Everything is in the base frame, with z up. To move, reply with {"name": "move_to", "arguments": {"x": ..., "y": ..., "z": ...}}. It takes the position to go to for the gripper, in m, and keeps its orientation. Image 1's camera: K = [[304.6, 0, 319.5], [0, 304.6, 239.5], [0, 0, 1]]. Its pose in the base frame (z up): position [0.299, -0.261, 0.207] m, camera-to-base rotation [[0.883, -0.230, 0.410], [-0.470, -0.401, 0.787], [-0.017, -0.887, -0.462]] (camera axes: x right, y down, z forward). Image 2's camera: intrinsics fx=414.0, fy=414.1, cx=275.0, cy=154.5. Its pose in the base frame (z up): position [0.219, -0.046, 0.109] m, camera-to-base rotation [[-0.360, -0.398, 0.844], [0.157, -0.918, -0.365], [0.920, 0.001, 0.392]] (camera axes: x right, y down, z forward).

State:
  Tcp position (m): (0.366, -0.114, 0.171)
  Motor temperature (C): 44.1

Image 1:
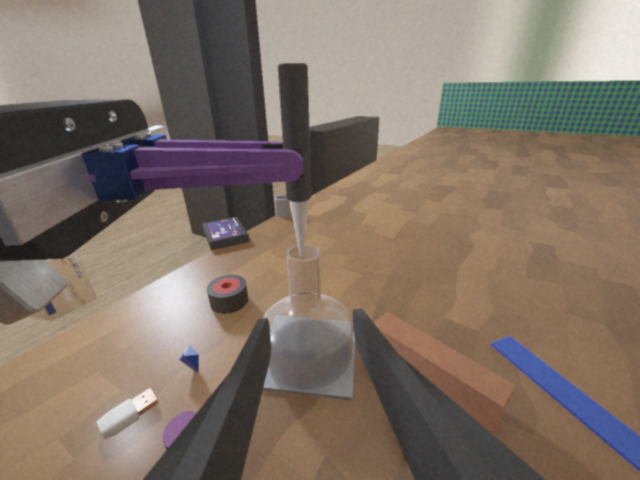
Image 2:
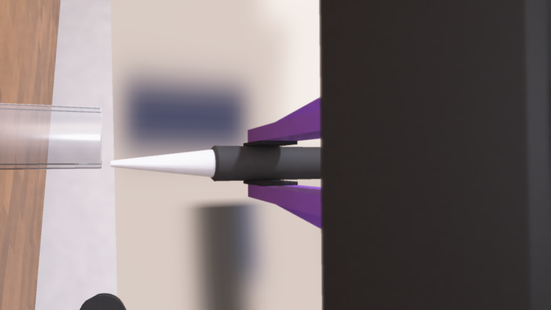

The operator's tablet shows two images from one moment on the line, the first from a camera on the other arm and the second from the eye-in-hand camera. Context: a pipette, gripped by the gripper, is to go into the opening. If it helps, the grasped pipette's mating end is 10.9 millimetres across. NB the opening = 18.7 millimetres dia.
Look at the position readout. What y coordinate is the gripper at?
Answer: -0.114 m

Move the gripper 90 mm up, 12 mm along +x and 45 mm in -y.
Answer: {"name": "move_to", "arguments": {"x": 0.378, "y": -0.159, "z": 0.261}}
